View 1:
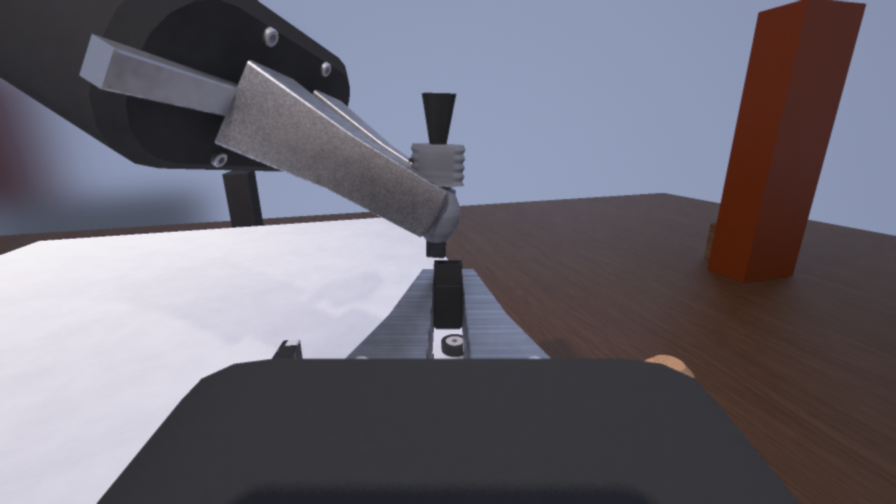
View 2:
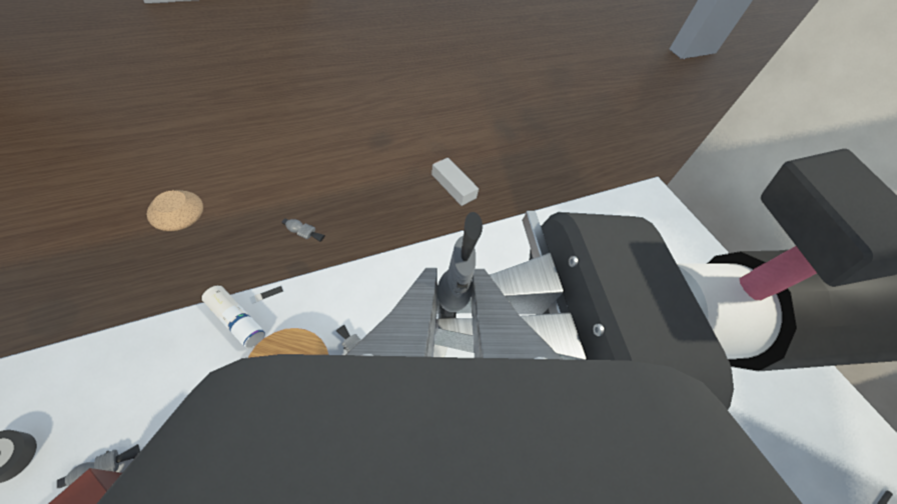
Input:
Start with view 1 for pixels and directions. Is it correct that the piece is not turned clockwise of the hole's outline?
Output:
No
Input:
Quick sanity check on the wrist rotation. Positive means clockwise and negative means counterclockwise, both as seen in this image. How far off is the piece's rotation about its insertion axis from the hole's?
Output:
9°
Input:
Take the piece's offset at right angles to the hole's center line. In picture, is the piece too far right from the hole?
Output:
No
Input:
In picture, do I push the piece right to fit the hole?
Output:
Yes
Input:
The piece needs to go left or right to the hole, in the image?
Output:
Right
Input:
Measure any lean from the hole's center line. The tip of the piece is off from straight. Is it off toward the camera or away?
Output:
away
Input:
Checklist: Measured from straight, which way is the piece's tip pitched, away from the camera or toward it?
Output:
The tip is pitched 7° away from the camera.
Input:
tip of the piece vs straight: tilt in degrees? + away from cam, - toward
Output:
+7°
